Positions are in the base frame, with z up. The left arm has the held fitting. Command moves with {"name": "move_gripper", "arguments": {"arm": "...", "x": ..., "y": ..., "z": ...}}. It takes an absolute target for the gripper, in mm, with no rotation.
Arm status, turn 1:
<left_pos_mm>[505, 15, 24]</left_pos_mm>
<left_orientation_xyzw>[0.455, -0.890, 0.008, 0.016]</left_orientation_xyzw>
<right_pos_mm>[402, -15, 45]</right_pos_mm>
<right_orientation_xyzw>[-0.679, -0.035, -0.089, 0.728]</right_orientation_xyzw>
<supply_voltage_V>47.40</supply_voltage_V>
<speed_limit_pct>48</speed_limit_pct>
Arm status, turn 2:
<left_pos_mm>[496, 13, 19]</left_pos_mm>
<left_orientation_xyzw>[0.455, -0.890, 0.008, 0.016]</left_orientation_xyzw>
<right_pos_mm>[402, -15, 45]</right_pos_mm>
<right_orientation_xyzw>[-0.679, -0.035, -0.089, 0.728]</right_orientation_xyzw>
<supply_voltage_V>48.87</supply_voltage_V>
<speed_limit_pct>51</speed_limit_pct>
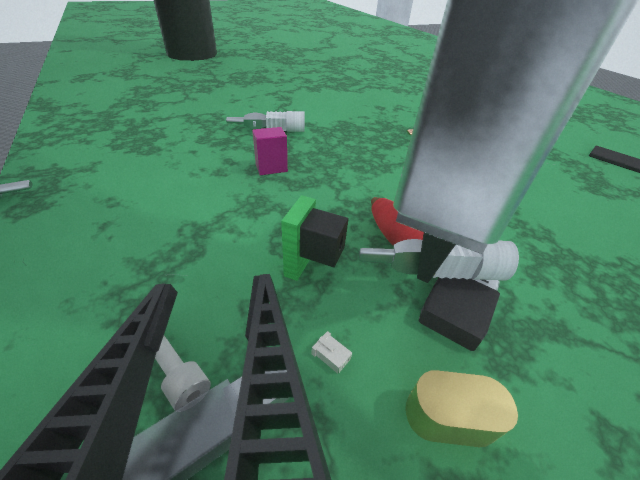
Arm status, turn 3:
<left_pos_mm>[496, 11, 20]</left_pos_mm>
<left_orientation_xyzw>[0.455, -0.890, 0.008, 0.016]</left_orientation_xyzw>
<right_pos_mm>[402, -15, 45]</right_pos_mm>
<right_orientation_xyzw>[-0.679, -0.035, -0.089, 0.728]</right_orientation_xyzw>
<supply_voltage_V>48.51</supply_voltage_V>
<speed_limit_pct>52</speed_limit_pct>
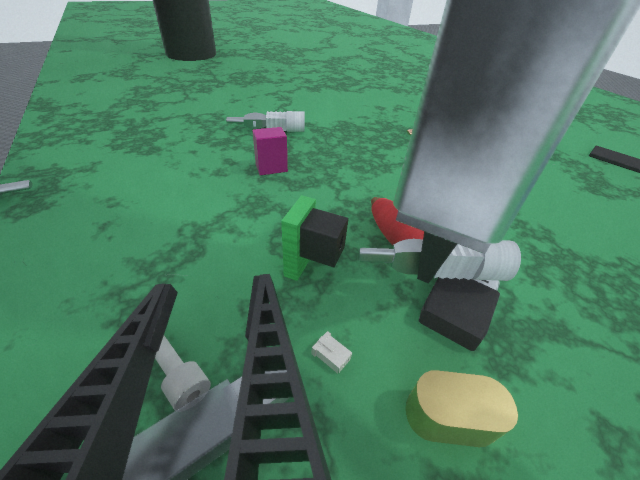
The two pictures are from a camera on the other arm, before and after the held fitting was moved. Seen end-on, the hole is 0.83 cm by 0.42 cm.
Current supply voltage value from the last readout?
48.51 V
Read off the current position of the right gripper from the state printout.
[402, -15, 45]
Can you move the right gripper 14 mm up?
{"name": "move_gripper", "arguments": {"arm": "right", "x": 402, "y": -15, "z": 59}}
